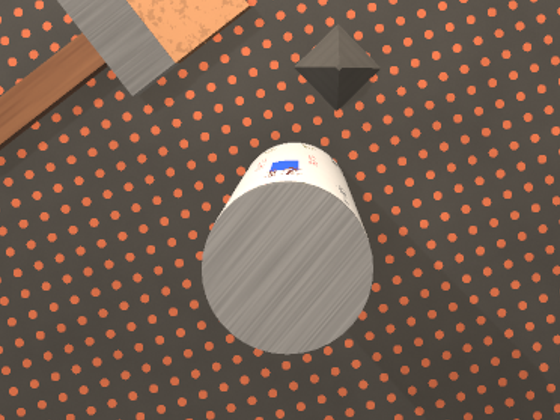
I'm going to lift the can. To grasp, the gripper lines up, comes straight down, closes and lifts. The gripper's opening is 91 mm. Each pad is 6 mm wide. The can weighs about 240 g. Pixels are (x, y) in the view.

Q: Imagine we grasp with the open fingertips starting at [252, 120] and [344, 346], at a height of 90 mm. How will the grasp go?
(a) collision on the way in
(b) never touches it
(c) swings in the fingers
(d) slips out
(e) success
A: e
